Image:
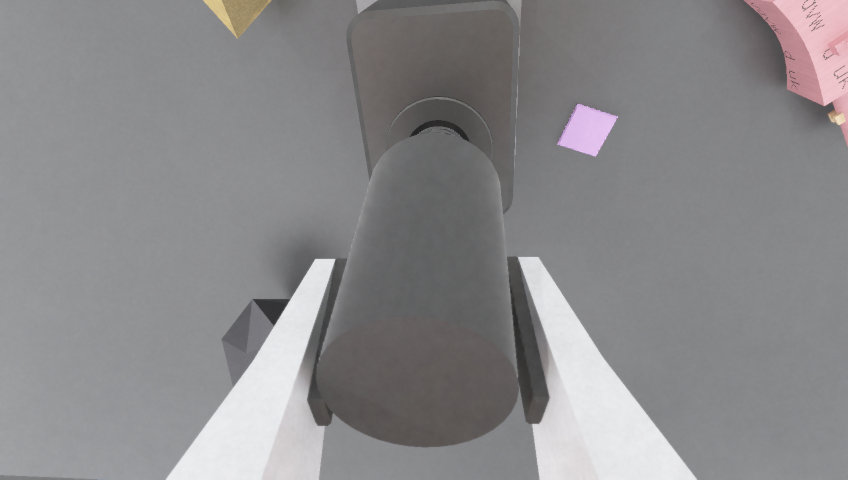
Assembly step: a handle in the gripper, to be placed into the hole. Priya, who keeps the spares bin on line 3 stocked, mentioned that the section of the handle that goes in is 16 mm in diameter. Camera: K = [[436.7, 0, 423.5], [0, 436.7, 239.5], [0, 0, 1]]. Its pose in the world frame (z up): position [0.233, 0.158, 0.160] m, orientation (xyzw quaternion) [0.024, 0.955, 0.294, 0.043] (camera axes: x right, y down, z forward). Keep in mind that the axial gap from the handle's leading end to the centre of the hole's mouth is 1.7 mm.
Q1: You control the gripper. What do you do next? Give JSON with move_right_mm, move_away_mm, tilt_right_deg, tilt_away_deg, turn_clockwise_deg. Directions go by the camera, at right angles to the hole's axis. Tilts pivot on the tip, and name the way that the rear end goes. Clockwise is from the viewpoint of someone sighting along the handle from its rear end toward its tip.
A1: {"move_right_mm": 0.0, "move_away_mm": 0.1, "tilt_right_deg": 0, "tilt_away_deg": 0, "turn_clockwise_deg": 0}

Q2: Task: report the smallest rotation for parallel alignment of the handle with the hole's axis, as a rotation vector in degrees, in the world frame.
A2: [0, 0, 0]

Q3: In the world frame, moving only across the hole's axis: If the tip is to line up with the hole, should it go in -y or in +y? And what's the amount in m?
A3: +y, 0.0001 m

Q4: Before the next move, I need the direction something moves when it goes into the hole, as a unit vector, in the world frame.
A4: [0.00, 0.00, -1.00]

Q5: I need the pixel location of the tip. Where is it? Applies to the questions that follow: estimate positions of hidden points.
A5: (438, 154)

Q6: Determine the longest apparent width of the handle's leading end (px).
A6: 55 px

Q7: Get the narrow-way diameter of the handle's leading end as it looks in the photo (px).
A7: 51 px

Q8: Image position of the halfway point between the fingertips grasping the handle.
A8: (426, 269)

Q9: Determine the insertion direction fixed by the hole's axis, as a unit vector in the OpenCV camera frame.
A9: [0.07, -0.56, 0.82]

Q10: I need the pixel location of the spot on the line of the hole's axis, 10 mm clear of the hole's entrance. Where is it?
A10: (436, 168)

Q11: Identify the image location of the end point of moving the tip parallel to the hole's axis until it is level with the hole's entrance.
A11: (438, 151)
